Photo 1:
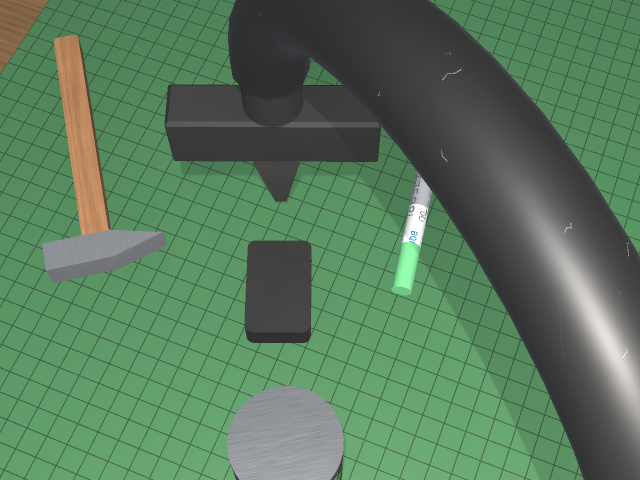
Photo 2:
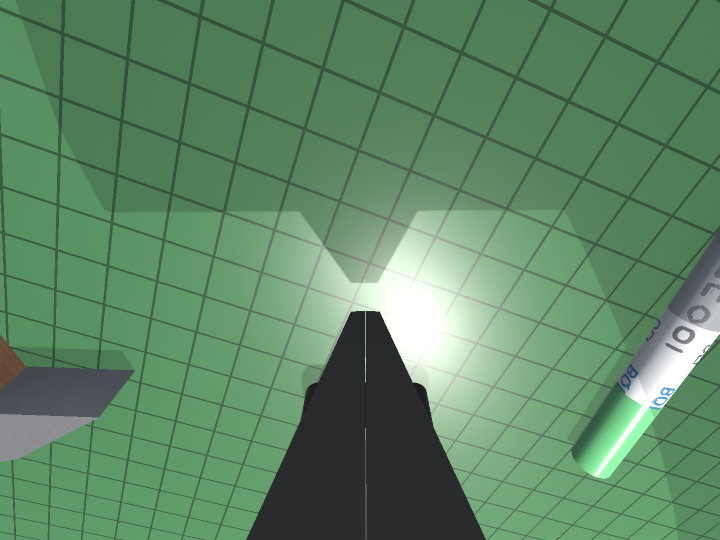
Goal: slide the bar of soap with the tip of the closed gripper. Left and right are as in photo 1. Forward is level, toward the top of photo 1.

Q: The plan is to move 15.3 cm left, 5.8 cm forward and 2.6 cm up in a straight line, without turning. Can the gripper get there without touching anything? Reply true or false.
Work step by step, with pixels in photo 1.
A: Path of the gripper's tip: (281, 199) to (95, 123)
Height above the table: 1.5 cm to 4.1 cm
Nothing is in the way.
Answer: true
